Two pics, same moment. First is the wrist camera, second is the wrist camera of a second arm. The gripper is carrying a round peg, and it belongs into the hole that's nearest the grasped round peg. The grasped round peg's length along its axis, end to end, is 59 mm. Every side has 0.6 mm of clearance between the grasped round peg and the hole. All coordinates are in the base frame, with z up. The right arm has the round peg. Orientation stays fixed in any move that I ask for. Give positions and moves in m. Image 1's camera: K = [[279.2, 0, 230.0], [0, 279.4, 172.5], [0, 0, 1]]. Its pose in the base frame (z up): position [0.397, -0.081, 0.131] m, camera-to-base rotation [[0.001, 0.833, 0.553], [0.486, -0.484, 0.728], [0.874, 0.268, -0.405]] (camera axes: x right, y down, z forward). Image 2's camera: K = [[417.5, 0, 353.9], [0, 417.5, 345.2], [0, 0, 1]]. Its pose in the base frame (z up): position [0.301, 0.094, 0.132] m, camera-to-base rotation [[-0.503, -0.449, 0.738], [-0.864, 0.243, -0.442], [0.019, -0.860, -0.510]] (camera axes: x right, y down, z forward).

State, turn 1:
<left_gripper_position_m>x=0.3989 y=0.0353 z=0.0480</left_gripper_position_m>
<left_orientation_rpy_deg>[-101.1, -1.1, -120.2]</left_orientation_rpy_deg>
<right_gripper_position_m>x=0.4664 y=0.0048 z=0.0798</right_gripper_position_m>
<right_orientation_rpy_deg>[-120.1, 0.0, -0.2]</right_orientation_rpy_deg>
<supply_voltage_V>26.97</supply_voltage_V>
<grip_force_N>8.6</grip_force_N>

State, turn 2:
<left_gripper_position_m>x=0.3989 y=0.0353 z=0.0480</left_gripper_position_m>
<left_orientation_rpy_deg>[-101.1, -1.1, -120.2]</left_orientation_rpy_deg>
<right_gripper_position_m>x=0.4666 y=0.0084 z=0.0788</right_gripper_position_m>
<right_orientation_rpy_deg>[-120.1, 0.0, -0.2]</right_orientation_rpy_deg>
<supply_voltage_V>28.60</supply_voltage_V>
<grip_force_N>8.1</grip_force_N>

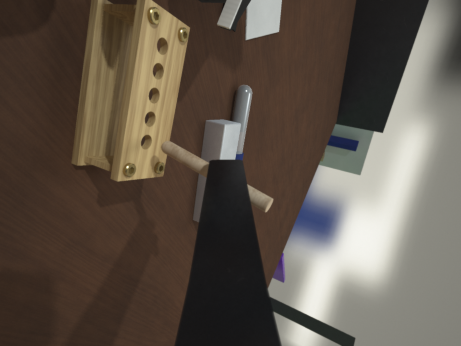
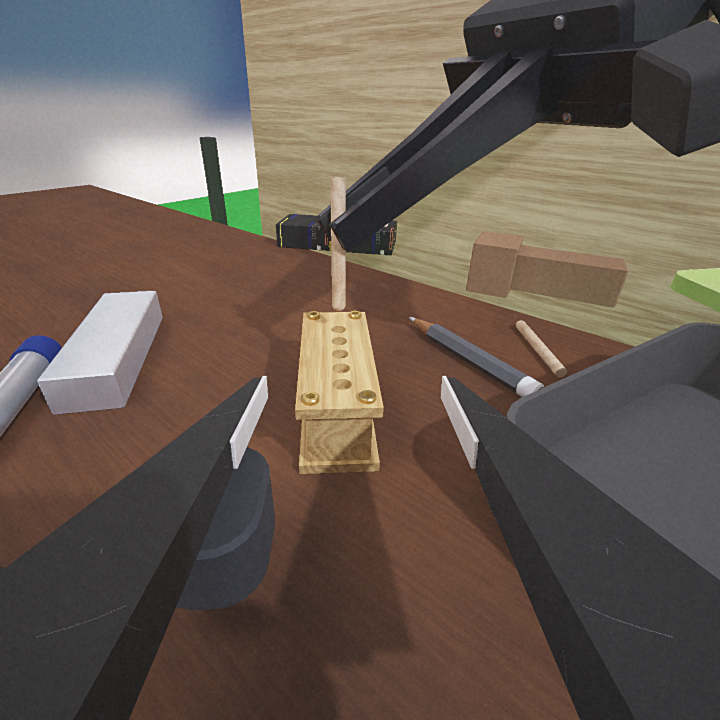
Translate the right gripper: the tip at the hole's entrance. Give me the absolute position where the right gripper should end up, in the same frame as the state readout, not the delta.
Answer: x=0.4676 y=0.0081 z=0.0681

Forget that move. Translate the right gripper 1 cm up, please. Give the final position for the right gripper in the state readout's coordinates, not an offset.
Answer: x=0.4666 y=0.0084 z=0.0888
